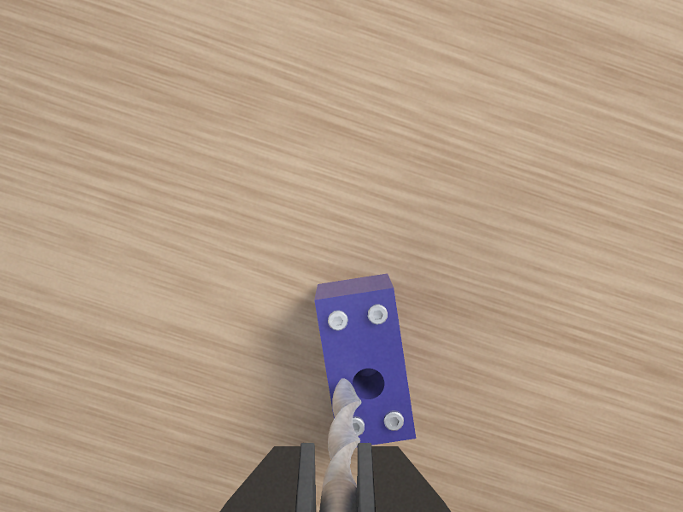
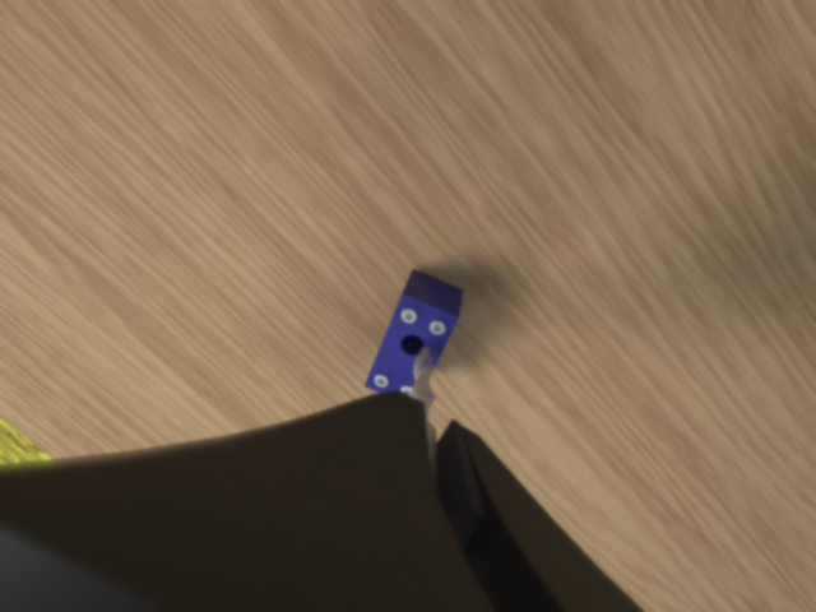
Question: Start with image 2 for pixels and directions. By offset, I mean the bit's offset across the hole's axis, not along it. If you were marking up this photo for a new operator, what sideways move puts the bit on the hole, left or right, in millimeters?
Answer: Left, 4.9 mm
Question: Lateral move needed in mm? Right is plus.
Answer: -4.9 mm
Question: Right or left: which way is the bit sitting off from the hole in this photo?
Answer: right
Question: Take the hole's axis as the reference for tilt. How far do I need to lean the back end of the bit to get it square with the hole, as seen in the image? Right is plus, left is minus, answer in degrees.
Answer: -5°
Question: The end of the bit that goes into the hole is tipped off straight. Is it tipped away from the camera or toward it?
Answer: away
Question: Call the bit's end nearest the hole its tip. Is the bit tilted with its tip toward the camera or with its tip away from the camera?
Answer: It's tilted 7° with its tip away from the camera.
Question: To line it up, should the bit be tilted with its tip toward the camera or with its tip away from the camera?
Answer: Tilt it 7° with its tip toward the camera.
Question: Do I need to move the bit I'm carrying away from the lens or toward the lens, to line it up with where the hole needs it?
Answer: I need to move it toward the lens.
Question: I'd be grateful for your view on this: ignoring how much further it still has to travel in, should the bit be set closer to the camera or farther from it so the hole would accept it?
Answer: closer
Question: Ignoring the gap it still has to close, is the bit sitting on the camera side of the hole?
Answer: No
